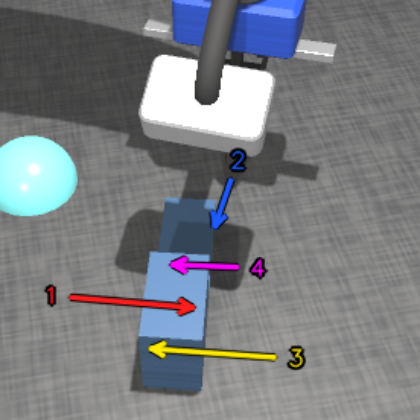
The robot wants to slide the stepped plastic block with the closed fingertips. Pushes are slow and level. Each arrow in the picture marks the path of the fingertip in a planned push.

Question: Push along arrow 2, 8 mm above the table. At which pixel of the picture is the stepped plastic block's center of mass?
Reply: (178, 301)

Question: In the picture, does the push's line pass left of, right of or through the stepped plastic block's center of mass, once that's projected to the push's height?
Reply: Through it

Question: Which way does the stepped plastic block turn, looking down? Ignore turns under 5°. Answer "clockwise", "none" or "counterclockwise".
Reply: none
